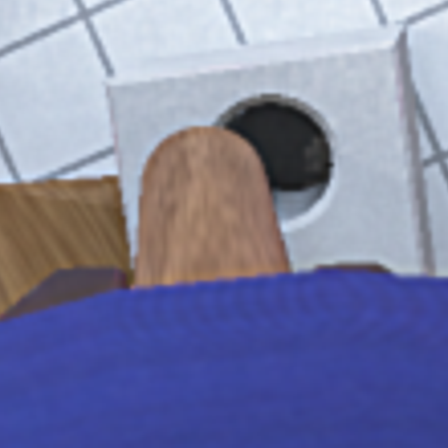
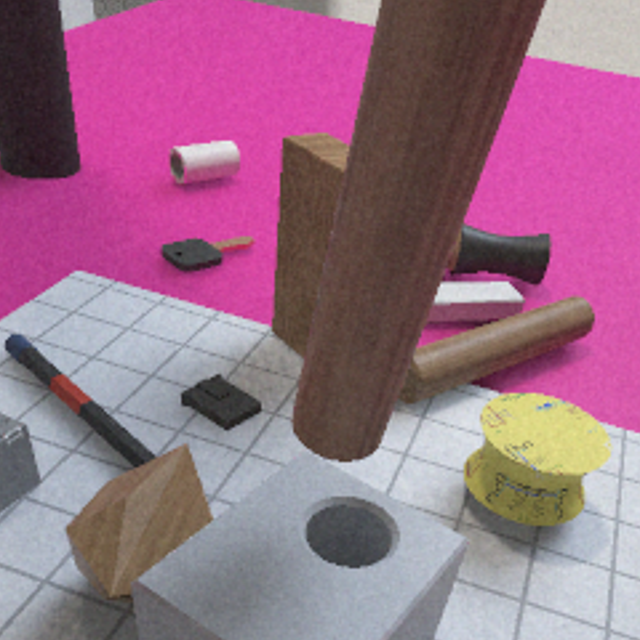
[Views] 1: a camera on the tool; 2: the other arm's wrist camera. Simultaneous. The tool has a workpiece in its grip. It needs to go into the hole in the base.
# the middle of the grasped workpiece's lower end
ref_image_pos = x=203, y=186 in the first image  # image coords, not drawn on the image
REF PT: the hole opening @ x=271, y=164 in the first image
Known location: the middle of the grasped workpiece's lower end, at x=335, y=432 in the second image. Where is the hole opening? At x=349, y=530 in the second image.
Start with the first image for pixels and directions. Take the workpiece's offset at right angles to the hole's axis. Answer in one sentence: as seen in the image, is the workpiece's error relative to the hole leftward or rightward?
Its error is leftward.

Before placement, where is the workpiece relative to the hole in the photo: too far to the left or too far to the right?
It's too far to the left.

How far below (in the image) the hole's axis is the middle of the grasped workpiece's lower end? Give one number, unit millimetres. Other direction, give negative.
0

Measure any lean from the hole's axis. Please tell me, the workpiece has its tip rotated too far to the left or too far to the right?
Too far to the left.

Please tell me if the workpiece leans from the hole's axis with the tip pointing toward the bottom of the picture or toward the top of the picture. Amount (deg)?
up, 2 degrees

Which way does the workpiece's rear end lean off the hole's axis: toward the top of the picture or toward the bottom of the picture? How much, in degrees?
down, 2 degrees
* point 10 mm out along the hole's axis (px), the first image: x=264, y=173
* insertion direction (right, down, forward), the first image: [0.15, -0.22, 0.96]
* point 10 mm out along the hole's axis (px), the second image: x=355, y=497
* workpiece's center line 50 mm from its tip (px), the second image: x=404, y=196
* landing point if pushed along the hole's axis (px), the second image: x=324, y=512
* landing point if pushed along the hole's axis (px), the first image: x=223, y=164

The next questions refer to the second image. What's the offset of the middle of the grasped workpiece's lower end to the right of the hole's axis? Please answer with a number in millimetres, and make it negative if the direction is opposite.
-6

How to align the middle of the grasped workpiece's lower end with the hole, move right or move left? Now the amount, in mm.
right, 6 mm
